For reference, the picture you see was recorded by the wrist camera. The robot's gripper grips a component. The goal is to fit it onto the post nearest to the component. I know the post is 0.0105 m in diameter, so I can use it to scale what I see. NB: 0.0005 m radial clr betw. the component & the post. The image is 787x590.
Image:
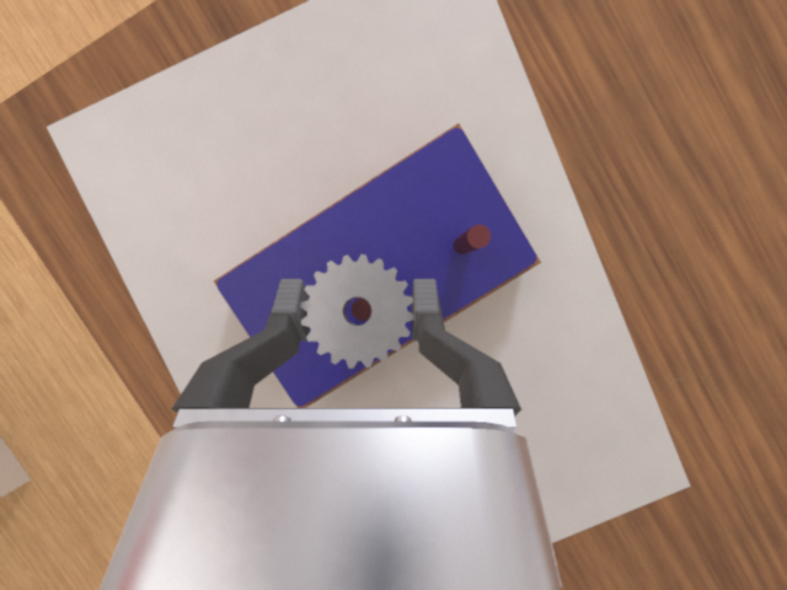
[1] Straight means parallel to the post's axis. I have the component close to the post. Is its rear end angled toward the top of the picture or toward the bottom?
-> Top
